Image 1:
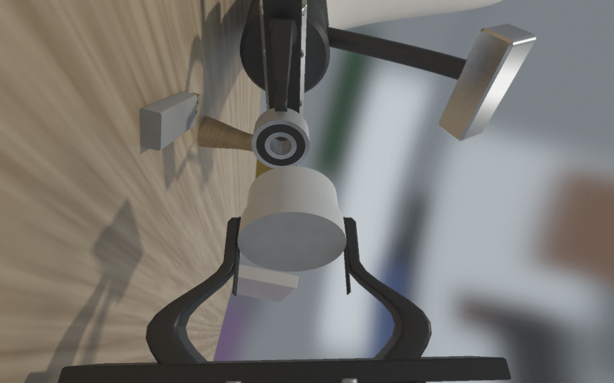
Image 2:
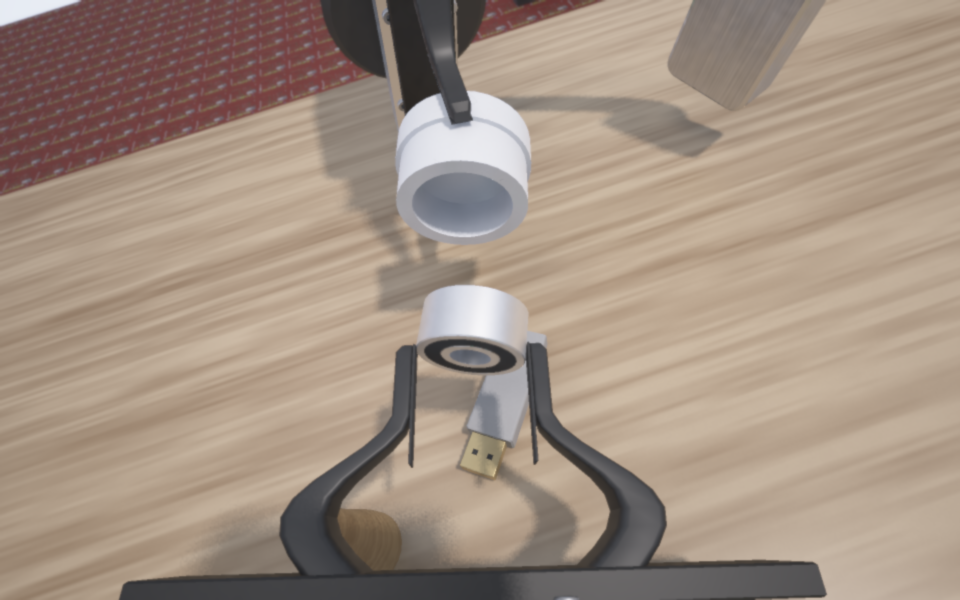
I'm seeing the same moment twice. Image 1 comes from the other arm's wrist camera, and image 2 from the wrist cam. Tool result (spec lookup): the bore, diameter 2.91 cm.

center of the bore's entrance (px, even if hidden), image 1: (292, 198)
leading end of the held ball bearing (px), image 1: (280, 146)
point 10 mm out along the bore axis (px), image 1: (292, 181)
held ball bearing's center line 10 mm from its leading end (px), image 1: (281, 135)
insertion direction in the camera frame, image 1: [0.03, 0.73, -0.68]
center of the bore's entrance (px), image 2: (462, 207)
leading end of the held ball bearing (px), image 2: (476, 311)
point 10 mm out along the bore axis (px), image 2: (461, 236)
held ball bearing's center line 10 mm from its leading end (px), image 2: (471, 345)
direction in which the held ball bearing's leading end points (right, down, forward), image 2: [0.11, -0.88, 0.46]
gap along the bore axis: 30.4 mm
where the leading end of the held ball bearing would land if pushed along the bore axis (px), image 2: (476, 220)
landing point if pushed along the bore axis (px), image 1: (278, 191)
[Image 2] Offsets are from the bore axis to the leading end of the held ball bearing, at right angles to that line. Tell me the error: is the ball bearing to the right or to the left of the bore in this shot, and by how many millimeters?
To the right, 4.3 millimeters
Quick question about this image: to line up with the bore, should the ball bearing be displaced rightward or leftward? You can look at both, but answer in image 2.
It should be displaced leftward.
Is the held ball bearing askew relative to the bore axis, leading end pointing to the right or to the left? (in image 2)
right
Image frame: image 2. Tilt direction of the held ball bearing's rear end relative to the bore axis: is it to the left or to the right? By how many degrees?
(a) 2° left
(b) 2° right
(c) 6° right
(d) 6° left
d
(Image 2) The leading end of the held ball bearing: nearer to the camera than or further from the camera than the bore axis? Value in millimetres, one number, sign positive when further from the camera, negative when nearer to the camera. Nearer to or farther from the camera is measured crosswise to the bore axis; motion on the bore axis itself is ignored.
5.8
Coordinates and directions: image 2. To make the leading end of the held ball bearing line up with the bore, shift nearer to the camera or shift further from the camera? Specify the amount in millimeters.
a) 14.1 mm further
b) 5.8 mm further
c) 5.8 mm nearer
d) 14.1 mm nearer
c
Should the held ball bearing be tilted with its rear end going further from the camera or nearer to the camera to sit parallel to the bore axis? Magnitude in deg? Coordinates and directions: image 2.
0°
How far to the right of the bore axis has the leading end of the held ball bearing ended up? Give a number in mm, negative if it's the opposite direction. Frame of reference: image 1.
-6.1
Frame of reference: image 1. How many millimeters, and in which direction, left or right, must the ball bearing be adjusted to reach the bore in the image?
6.1 mm, right
